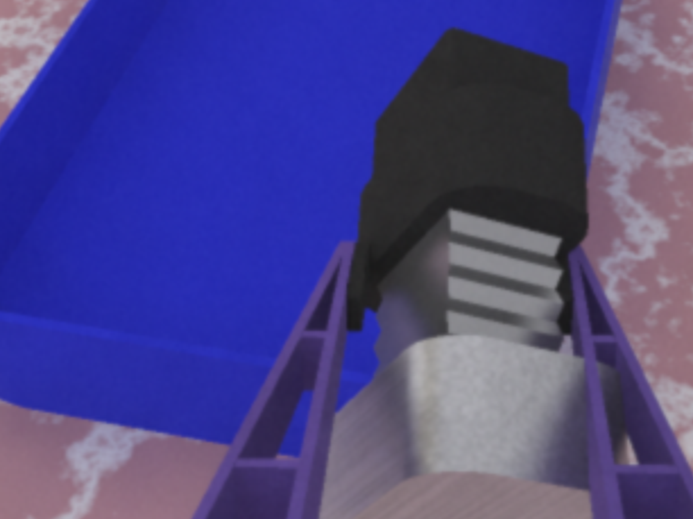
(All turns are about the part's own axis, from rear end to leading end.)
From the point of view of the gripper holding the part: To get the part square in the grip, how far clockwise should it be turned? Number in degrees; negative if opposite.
-26
